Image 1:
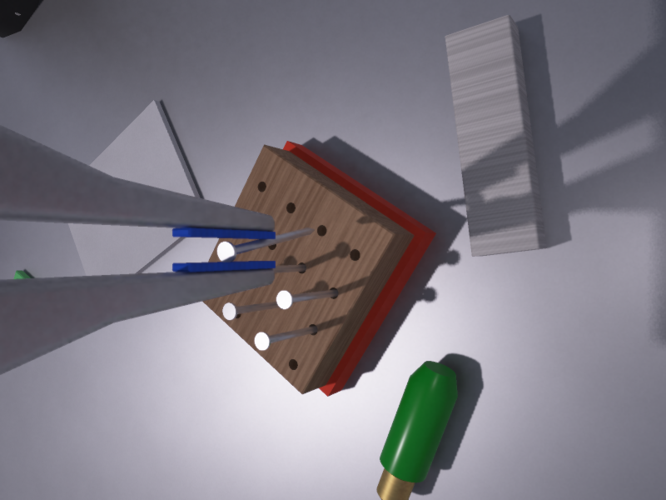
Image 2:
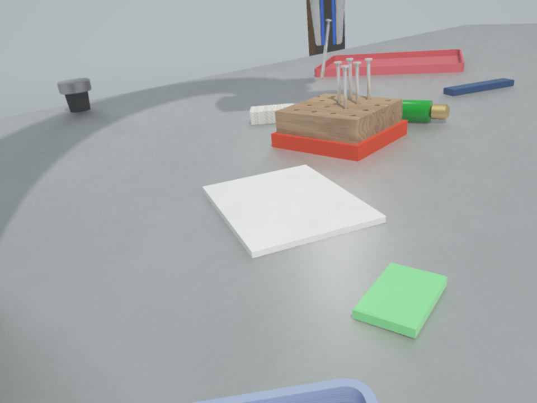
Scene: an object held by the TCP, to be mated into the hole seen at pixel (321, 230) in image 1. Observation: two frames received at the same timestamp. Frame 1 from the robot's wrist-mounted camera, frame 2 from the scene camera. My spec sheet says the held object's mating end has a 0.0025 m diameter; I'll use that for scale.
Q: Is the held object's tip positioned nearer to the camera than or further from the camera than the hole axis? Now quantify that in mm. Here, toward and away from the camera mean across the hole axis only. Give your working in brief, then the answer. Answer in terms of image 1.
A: Image 1: leading end at [314, 229], hole at [321, 230]
Image 2: leading end at [321, 81], hole at [321, 100]
Let g be the gap along the axis, d the offset away from image 1's camera, and s the offset downward in image 1
s ≈ -0.2 mm
In image 1 it looks 2.5 mm out along the axis: 0.53 g + 0.85 d = 2.5
In image 2 it looks 14.9 mm out along the axis: 0.98 g - 0.2 d - 0.02 s = 14.9
Solving: g = 14.0 mm, d = -5.8 mm
Answer: Nearer, 5.8 mm

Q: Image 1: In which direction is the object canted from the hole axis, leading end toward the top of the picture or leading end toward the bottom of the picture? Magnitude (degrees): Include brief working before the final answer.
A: Leading end at [314, 229]
30 mm back along its center line: [260, 243]
If it were straight, that would be at [257, 226]
The difference has a component of 17.0 px toward the bottom of the picture
At about 3.52 px/mm, that's 17.0 / 3.52 = 4.8 mm
Its back end leans asin(4.8 / 30) = 9° that way, so its leading end points toward the top of the picture
Answer: Up, 9 deg

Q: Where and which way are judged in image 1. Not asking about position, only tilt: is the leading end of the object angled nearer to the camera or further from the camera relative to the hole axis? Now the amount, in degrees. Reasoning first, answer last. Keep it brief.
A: Leading end at [314, 229]
30 mm back along its center line: [260, 243]
If it were straight, that would be at [257, 226]
The difference has a component of 3.0 px nearer to the camera
At about 2.77 px/mm, that's 3.0 / 2.77 = 1.1 mm
Its back end leans asin(1.1 / 30) = 2° that way, so its leading end points further from the camera
Answer: Further, 2 deg
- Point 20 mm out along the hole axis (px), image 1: [289, 228]
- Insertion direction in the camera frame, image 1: [0.51, 0.00, 0.86]
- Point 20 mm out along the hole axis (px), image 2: [320, 74]
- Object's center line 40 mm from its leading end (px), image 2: [328, 26]
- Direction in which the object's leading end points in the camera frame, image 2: [-0.08, 0.92, 0.39]
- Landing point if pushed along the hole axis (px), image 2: [322, 99]
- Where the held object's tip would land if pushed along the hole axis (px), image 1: [335, 231]

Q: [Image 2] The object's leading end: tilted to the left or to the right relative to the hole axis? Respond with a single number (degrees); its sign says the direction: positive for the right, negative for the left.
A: -9

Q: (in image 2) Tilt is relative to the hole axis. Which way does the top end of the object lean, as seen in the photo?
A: Right
